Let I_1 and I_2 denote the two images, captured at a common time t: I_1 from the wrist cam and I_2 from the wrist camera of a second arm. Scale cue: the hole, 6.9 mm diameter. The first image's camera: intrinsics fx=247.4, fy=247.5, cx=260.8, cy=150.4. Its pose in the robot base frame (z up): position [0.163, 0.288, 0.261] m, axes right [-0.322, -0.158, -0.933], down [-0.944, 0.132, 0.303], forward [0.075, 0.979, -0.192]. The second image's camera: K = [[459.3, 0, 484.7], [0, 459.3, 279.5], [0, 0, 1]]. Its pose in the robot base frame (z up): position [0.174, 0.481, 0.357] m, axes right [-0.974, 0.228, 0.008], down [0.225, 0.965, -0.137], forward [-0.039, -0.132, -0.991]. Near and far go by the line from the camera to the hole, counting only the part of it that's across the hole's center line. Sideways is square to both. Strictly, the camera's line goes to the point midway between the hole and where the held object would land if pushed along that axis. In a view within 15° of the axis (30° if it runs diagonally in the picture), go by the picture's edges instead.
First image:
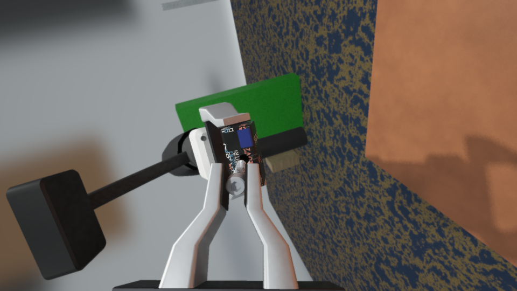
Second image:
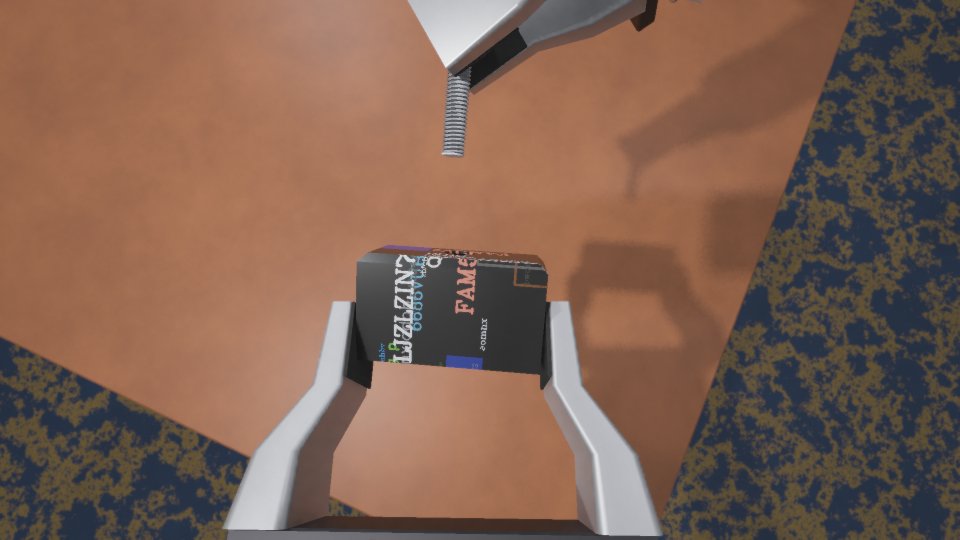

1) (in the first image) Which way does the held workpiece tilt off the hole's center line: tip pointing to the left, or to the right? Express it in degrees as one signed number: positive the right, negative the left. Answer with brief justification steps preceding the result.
Tip at [241, 164]
30 mm back along its center line: [236, 183]
If it were straight, that would be at [232, 182]
The difference has a component of 3.8 px to the right
At about 2.11 px/mm, that's 3.8 / 2.11 = 1.8 mm
Its back end leans asin(1.8 / 30) = 3° that way, so its tip points to the left
=> -3

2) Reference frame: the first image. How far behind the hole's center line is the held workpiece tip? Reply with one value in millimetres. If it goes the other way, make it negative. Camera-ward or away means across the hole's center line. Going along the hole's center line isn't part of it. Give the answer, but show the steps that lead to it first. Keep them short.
The first image: tip at [241, 164], hole at [244, 159]
The second image: tip at [452, 156], hole at [459, 253]
Let g be the gap along the axis, d the offset away from the first image's camera, and s the offset to the right in the first image
s ≈ -0.2 mm
In the first image it looks 3.4 mm out along the axis: 0.3 g + 0.96 d = 3.4
In the second image it looks 24.3 mm out along the axis: 0.99 g - 0.09 d + 0.09 s = 24.3
Solving: g = 24.2 mm, d = -4.0 mm
=> -4.0

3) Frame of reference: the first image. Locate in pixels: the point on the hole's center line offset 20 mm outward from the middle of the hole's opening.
[240, 168]

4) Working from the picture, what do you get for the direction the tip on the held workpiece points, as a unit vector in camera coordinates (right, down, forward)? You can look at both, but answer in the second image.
[-0.09, 0.99, 0.13]

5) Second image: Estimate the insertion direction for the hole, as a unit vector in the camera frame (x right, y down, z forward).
[-0.06, 0.98, 0.18]

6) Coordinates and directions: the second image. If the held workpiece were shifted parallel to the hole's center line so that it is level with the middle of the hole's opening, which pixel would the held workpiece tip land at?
[448, 251]

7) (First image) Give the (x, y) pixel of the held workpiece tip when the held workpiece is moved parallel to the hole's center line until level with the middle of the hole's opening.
[246, 154]

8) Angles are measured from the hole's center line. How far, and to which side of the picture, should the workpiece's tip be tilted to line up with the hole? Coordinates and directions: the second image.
2° to the right

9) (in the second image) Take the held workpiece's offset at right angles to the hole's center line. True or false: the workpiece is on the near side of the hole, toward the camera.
False

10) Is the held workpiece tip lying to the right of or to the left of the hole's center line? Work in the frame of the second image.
left

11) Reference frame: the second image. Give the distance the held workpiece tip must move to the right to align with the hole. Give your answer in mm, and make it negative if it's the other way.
2.9
